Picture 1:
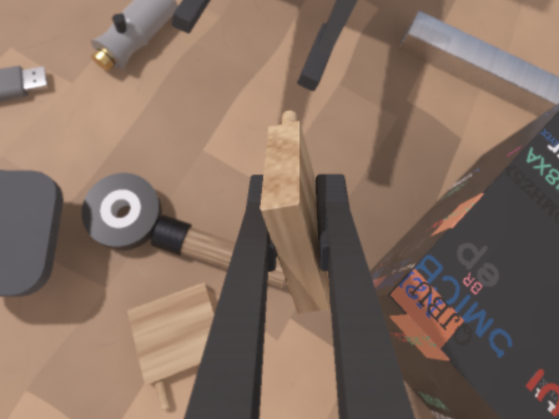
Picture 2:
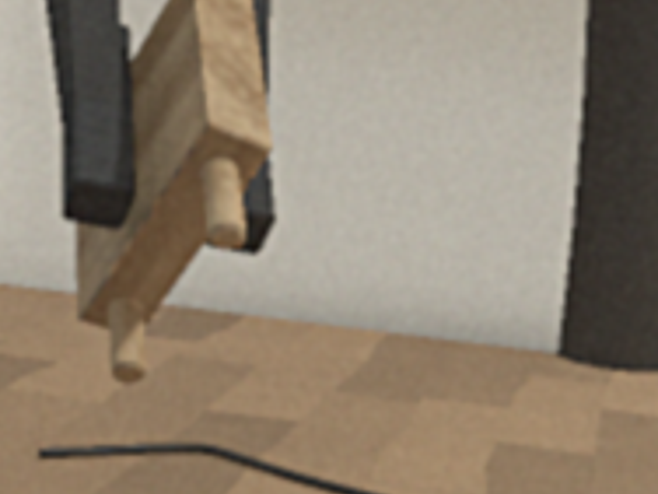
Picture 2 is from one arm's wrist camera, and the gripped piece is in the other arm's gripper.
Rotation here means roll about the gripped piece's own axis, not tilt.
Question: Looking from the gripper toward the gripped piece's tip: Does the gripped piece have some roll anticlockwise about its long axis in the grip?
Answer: yes

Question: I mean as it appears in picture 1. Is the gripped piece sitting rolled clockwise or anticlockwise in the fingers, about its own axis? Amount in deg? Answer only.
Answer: 13 degrees anticlockwise

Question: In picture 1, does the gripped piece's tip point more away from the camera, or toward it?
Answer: away

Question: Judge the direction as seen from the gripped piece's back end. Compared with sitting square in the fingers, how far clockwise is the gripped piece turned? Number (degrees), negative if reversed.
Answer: -13

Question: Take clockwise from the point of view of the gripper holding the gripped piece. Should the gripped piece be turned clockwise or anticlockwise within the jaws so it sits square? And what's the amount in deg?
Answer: 13 degrees clockwise
